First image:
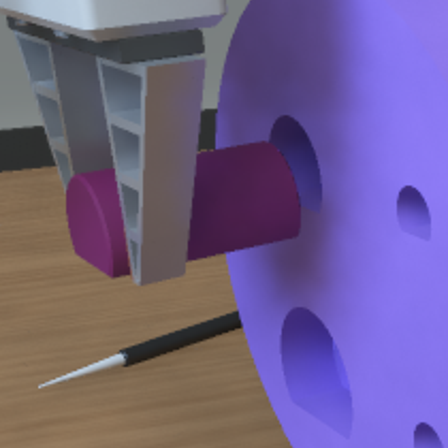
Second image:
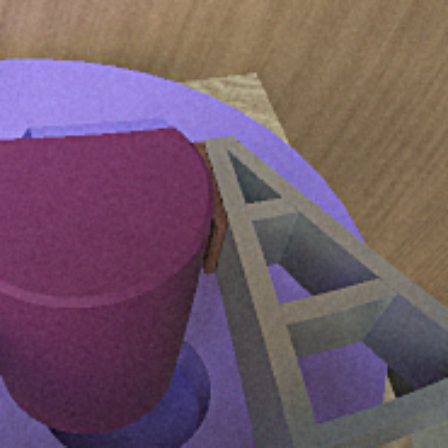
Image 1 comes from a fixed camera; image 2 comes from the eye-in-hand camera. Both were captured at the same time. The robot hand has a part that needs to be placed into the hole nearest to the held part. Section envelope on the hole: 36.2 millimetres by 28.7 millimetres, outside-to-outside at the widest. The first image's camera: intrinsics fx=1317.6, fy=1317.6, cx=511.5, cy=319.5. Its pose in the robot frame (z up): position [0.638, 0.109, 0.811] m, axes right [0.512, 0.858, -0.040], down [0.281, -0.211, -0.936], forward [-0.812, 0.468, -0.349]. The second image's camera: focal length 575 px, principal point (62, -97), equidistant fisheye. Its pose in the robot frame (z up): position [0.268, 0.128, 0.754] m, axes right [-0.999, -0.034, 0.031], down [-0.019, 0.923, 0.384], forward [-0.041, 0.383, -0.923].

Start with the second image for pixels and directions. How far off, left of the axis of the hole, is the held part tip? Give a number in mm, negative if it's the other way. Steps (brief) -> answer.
Leading end at (87, 358), hole at (124, 390)
Gap along the axis ≈ 10.5 mm
Pushed straight in, it lands at (89, 375)
Its miss has a component of 35.9 px left
Scale that way ≈ 4.76 px/mm
Offset = 35.9 / 4.76 = 7.5 mm
Final answer: 7.5
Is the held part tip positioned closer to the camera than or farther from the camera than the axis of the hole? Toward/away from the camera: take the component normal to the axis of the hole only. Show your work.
The second image: leading end at (87, 358), hole at (124, 390)
The first image: leading end at (276, 196), hole at (294, 172)
Let g be the gap along the axis, d the offset away from the second image's camera, and s the offset to the right in the second image
s ≈ -7.5 mm
In the second image it looks 6.4 mm out along the axis: 0.32 g + 0.94 d + 0.08 s = 6.4
In the first image it looks 7.1 mm out along the axis: 0.91 g + 0.14 d + 0.4 s = 7.1
Solving: g = 10.5 mm, d = 3.9 mm
Final answer: Farther
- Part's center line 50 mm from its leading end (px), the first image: (119, 228)
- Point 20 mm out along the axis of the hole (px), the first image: (236, 183)
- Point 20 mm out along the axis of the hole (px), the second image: (127, 358)
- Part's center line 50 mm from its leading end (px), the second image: (79, 228)
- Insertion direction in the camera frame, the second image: [0.05, 0.92, 0.38]
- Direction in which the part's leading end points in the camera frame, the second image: [0.05, 0.92, 0.38]
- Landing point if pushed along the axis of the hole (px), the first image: (306, 190)
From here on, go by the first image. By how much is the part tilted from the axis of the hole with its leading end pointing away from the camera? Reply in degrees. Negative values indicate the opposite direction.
0
